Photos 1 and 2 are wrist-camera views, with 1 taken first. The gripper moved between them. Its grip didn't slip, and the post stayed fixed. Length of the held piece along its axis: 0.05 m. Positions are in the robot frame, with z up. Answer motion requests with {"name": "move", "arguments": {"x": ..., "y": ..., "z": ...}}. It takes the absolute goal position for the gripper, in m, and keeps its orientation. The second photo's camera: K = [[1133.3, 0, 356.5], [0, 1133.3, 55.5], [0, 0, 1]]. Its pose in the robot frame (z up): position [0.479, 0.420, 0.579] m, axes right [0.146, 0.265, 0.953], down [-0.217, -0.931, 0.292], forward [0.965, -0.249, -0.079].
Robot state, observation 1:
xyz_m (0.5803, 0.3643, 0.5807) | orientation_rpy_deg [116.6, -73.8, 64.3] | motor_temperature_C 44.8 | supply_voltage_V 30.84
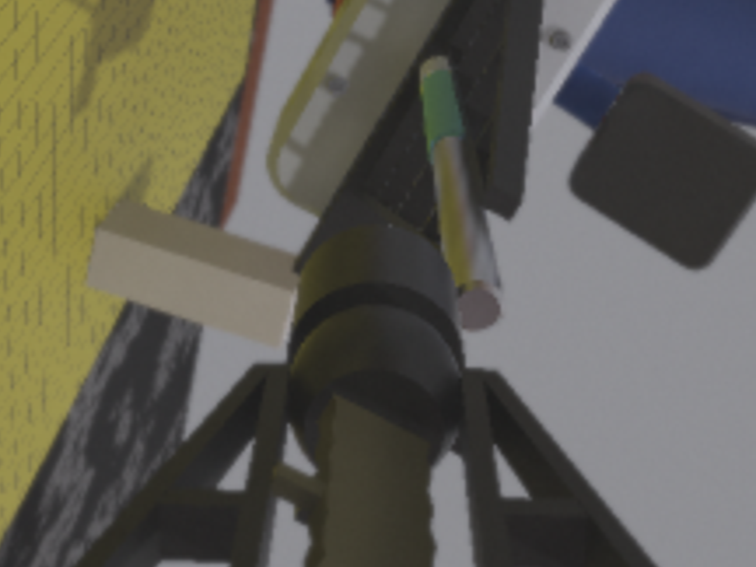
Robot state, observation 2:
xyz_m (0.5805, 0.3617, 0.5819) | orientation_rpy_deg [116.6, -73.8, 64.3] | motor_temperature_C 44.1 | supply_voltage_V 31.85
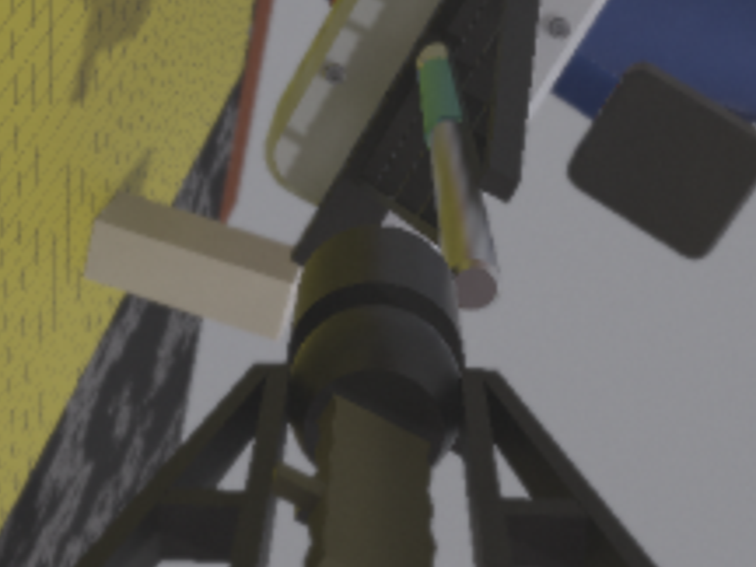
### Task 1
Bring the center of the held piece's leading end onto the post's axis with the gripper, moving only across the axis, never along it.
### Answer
{"name": "move", "arguments": {"x": 0.5819, "y": 0.3649, "z": 0.5931}}

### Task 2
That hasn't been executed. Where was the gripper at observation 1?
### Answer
(0.5803, 0.3643, 0.5807)
